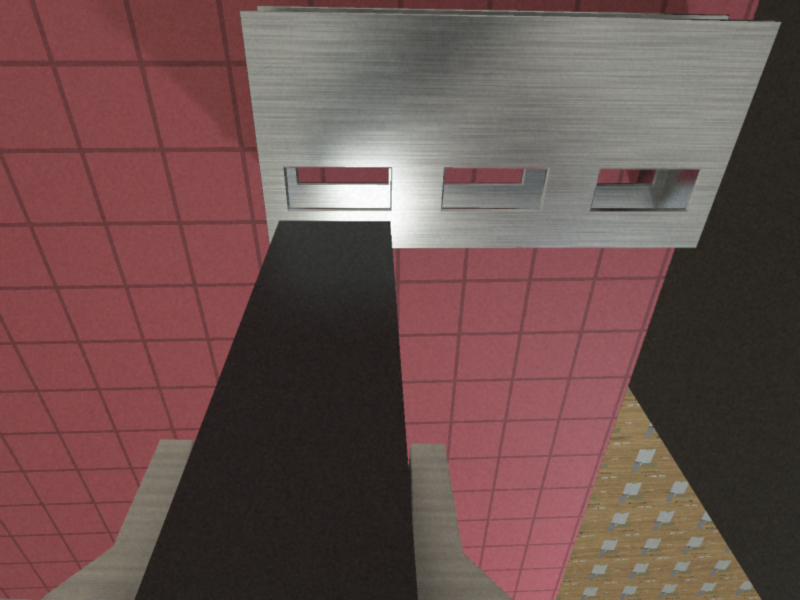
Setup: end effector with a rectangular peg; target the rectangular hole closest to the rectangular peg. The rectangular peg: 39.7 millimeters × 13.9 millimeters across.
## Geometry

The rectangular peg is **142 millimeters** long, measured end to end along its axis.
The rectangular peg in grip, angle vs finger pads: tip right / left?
left

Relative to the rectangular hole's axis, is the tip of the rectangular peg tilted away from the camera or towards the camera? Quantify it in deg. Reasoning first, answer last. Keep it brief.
If it were straight, the rectangular peg would be seen about 26° from end-on
It's seen about 26° from end-on
Its tail end leans 26 - 26 = 0°
Final answer: 0°

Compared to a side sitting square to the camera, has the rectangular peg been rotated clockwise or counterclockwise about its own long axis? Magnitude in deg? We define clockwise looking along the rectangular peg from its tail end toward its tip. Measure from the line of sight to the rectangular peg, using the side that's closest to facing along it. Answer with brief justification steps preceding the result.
Across its tip, its midline runs from (281,238) to (390,238)
Square to the camera, that would run from (280,229) to (389,246)
So it's rolled about 10° counterclockwise
Final answer: counterclockwise, 10°

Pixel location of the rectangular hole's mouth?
(339,189)

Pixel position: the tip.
(336,238)

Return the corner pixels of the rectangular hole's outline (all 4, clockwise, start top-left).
(285,168), (390,168), (390,209), (289,209)

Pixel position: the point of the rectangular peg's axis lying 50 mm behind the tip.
(325,316)

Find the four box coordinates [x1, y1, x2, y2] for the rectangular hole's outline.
[285, 168, 390, 209]

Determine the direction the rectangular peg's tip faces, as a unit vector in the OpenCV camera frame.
[-0.04, -0.54, 0.84]

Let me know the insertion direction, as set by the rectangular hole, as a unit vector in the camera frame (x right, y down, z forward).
[-0.04, -0.54, 0.84]

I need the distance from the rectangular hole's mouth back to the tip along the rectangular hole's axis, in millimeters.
42.3 mm

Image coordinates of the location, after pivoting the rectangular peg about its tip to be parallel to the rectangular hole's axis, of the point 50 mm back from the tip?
(325,316)

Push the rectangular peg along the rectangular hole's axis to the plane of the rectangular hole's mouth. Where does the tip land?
(341,195)
